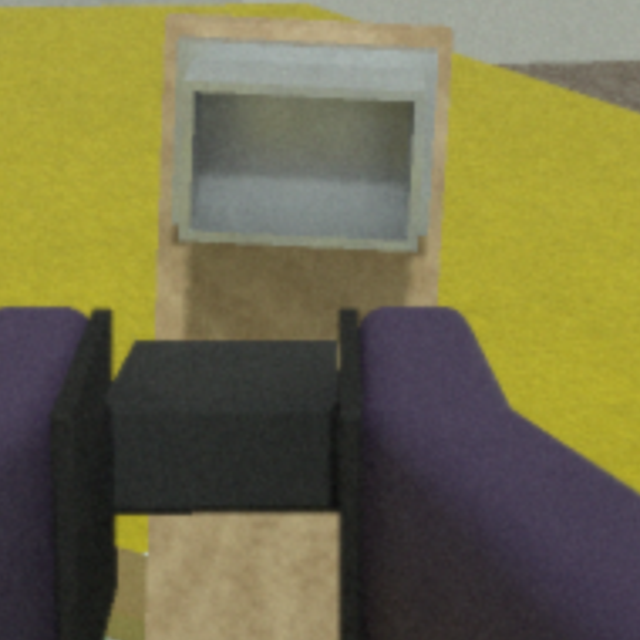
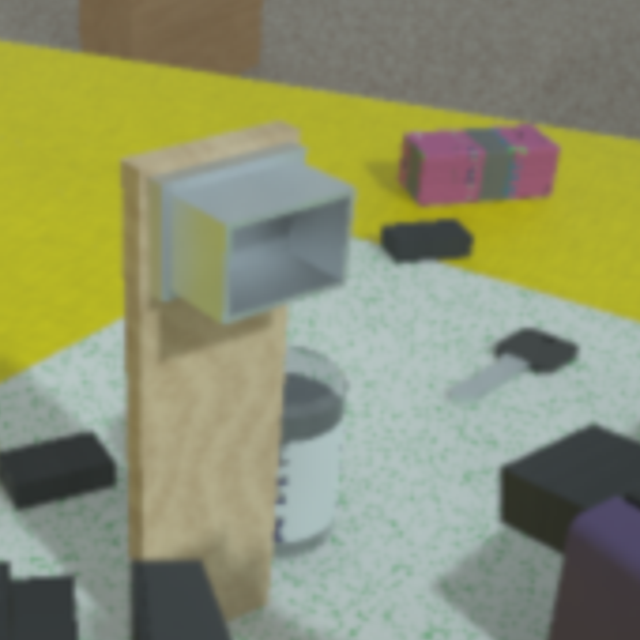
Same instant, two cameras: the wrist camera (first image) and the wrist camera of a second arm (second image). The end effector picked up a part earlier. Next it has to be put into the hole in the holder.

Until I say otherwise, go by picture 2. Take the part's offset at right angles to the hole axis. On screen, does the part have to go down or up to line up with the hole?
Up
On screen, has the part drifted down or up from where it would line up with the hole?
Down
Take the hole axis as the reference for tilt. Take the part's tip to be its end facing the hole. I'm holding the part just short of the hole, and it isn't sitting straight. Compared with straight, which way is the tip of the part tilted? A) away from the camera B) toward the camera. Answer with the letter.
A
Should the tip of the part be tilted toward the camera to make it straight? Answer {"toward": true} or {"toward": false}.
{"toward": true}
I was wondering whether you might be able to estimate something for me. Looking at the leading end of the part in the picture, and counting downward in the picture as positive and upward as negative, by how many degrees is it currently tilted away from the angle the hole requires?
+5.7°
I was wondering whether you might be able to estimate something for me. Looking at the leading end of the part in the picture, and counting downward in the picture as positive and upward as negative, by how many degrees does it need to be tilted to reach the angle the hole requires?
-5.7°
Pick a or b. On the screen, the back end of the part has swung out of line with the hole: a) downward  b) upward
b
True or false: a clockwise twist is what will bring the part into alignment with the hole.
True
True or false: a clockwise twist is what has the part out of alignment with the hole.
False
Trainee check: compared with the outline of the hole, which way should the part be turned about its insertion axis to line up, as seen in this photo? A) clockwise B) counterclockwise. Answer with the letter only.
A
